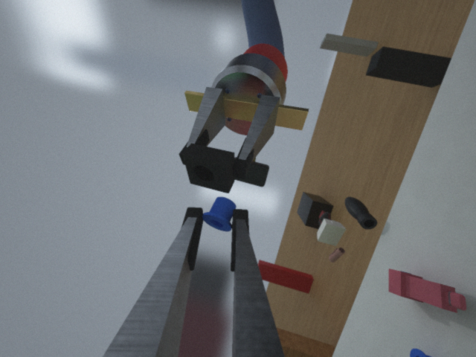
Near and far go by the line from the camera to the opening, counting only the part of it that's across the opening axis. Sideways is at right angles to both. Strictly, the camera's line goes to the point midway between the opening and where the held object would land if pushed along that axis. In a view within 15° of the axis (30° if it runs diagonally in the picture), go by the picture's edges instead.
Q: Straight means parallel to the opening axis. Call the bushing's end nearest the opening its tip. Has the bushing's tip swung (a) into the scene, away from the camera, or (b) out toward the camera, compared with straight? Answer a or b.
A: b
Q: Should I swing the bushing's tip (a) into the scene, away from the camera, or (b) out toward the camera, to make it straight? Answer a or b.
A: a
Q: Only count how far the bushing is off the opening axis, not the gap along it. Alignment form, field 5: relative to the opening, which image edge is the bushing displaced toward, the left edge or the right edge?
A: Right edge
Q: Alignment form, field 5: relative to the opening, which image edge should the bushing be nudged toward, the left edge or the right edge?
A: Left edge
